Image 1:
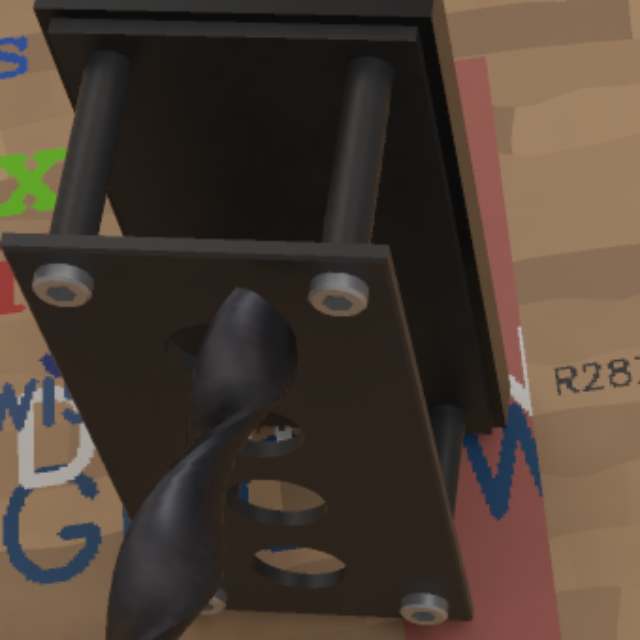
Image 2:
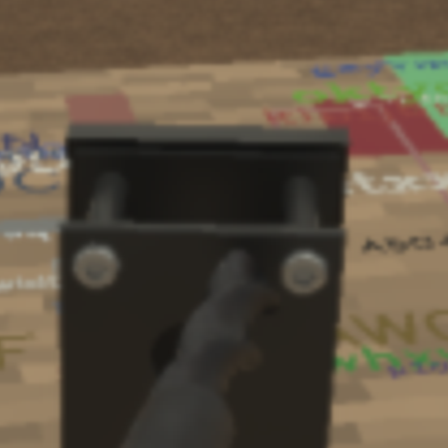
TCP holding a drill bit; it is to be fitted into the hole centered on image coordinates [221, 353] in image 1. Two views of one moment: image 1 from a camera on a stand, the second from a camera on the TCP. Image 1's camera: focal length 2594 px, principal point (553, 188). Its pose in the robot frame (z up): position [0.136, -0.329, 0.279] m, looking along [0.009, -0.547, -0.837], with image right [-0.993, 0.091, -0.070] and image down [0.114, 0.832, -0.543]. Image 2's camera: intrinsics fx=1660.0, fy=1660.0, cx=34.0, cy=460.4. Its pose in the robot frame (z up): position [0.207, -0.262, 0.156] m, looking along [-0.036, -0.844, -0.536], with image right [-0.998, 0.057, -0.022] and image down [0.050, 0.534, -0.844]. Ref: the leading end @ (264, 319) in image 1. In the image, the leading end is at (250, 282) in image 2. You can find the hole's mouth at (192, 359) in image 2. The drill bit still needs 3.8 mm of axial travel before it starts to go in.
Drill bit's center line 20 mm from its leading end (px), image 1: (205, 474)
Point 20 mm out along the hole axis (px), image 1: (192, 524)
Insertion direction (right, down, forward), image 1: [0.08, -0.84, 0.54]
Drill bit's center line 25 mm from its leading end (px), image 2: (227, 333)
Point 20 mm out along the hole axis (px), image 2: (187, 431)
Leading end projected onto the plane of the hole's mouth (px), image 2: (250, 270)
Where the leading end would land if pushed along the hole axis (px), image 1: (269, 286)
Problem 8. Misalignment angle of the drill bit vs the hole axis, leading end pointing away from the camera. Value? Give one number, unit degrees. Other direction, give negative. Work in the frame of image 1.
9.6
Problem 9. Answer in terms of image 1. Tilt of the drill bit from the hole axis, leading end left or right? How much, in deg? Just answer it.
Right, 9.2°
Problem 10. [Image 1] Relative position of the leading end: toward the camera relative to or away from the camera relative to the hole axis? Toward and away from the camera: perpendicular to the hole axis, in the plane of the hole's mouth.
Toward
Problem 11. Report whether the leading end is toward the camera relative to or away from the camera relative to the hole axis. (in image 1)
Toward
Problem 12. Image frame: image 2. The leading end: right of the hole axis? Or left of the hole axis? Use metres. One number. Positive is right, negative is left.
0.0075
